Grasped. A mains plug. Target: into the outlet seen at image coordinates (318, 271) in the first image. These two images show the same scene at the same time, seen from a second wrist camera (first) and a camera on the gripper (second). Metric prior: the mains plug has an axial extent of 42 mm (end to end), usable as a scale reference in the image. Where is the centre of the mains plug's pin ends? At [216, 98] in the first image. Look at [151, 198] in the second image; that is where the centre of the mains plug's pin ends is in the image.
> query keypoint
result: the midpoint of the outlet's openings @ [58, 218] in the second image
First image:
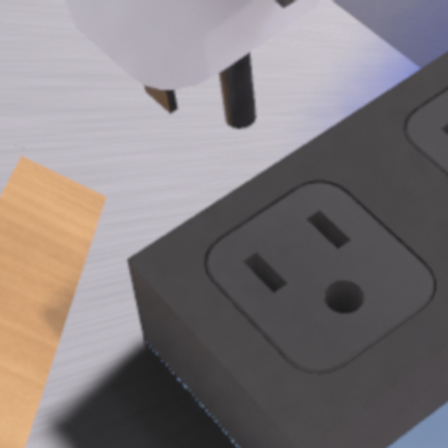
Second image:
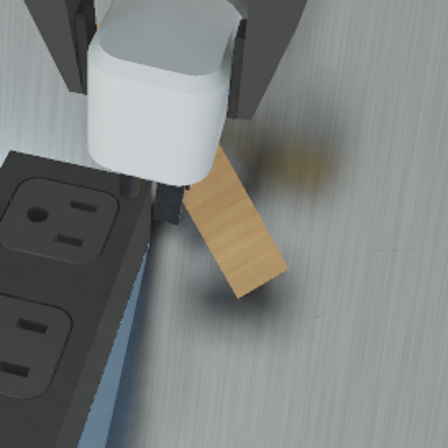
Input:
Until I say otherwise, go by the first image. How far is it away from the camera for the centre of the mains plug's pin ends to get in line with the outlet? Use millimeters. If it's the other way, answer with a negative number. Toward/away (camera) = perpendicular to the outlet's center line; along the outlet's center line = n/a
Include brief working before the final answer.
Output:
The first image: tip at [216, 98], outlet at [318, 271]
The second image: tip at [151, 198], outlet at [58, 218]
Let g be the gap along the axis, d the offset away from the first image's camera, and s the offset to the right in the first image
s ≈ -15.5 mm
In the first image it looks 24.8 mm out along the axis: 0.57 g + 0.82 d + 0.07 s = 24.8
In the second image it looks 2.5 mm out along the axis: 0.7 g - 0.64 d - 0.32 s = 2.5
Solving: g = 15.5 mm, d = 20.8 mm
Final answer: -20.8

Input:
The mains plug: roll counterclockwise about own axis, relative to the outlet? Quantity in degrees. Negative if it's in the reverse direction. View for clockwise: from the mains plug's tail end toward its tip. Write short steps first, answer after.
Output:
Across its tip, its midline runs from [178, 123] to [252, 73]
Matched to the outlet, that would run from [178, 122] to [253, 73]
So it's rolled about 1° counterclockwise
Final answer: 1

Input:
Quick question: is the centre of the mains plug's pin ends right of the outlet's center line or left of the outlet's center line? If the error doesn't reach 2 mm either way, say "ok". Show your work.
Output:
Tip at [216, 98], outlet at [318, 271]
Gap along the axis ≈ 15.5 mm
Pushed straight in, it lands at [220, 166]
Its miss has a component of 98.4 px left
Scale that way ≈ 6.35 px/mm
Offset = 98.4 / 6.35 = 15.5 mm
Final answer: Left

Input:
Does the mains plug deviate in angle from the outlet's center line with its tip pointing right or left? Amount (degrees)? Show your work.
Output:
Tip at [216, 98]
10 mm back along its center line: [208, 46]
If it were straight, that would be at [212, 46]
The difference has a component of 4.4 px left
At about 7.08 px/mm, that's 4.4 / 7.08 = 0.6 mm
Its tail end leans asin(0.6 / 10) = 3° that way, so its tip points right
Final answer: 3° right
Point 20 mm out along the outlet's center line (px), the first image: [325, 187]
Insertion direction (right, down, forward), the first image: [0.05, 0.46, 0.88]
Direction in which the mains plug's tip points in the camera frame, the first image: [0.11, 0.47, 0.88]
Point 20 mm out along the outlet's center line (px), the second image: [50, 159]
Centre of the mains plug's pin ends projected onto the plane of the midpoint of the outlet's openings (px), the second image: [149, 242]

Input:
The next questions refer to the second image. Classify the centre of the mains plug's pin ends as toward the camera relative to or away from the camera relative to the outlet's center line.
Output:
Toward

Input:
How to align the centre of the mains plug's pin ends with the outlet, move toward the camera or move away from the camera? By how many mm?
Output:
9.4 mm away
